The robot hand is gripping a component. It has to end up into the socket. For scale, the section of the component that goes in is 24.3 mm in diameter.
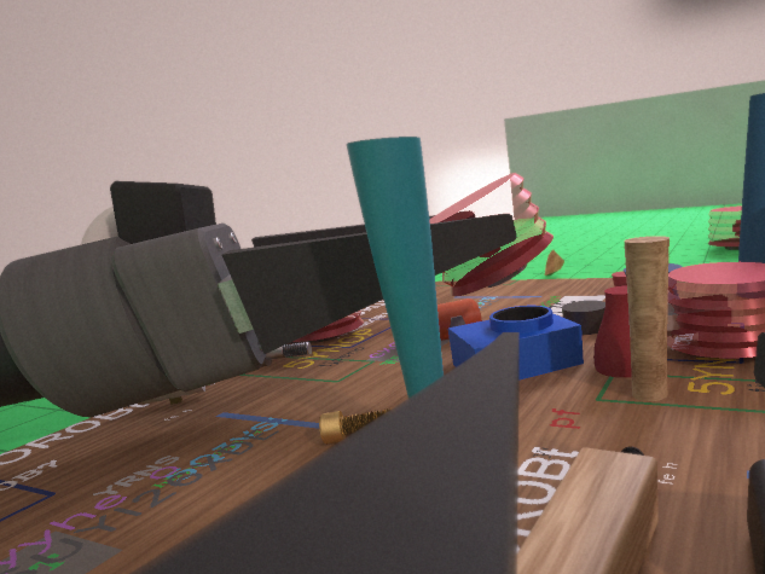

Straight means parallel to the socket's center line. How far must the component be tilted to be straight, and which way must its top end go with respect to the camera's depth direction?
5 degrees, top end away from the camera
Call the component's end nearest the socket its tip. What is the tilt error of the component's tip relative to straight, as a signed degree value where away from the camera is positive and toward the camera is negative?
+5°
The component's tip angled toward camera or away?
away
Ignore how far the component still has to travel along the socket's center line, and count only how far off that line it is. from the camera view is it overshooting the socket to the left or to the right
to the left
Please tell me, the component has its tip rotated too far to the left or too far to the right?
Too far to the right.
